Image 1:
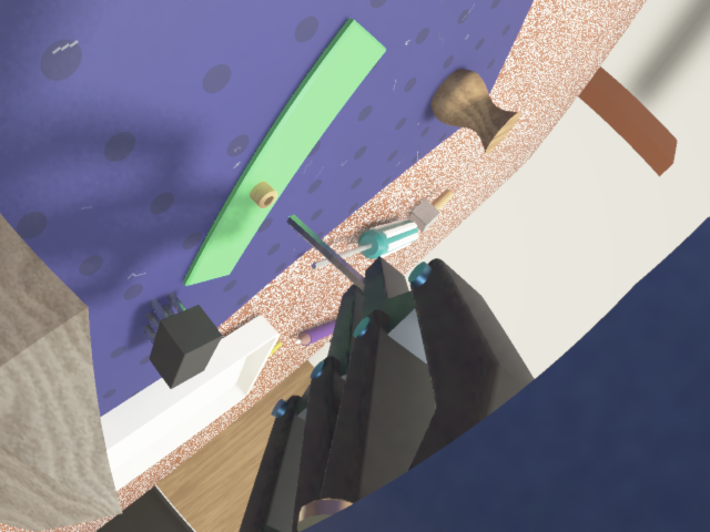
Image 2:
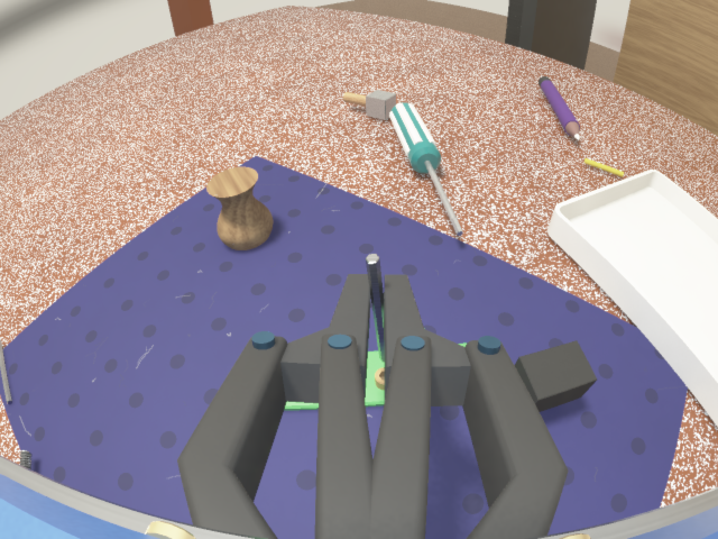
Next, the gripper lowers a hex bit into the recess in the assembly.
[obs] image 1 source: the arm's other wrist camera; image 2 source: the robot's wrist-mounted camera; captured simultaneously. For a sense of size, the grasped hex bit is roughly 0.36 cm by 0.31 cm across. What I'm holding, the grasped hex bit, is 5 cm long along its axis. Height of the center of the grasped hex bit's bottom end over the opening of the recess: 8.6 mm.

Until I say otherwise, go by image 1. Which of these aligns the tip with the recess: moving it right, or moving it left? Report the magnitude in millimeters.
0.9 mm left
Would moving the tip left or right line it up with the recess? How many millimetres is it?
0.9 mm left
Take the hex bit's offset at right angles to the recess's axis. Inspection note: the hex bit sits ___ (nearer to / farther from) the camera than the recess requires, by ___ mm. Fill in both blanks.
Farther from, 2.1 mm
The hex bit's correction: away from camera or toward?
Toward the camera.
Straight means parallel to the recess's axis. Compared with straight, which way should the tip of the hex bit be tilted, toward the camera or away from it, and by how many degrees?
Toward the camera, 2°
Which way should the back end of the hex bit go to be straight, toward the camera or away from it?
Away from the camera, by 2°.
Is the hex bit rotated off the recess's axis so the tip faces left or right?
Left
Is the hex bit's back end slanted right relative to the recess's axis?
Yes
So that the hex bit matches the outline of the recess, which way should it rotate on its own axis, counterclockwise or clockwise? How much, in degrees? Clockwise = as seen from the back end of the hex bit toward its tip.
Can't tell exactly from this view: probably between 9 degrees clockwise and 21 degrees counterclockwise. A closer look or another angle would help.
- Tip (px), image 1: (290, 218)
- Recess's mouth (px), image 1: (268, 200)
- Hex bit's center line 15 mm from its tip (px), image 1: (324, 249)
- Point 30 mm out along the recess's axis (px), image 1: (334, 268)
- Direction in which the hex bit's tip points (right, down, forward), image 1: [-0.72, -0.65, 0.23]
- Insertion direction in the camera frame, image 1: [-0.69, -0.70, 0.20]
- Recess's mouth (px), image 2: (384, 375)
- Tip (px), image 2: (384, 358)
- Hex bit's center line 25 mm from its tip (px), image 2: (379, 317)
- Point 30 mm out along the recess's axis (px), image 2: (385, 329)
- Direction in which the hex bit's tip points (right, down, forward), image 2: [0.11, 0.67, 0.73]
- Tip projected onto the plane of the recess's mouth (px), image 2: (384, 369)
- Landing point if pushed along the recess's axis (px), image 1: (273, 200)
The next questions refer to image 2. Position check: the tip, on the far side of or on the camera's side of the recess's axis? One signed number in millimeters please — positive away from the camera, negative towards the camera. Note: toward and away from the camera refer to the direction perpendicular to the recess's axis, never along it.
2.3
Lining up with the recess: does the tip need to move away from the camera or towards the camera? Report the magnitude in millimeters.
2.3 mm towards
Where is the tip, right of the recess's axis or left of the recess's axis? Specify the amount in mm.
0.1 mm left
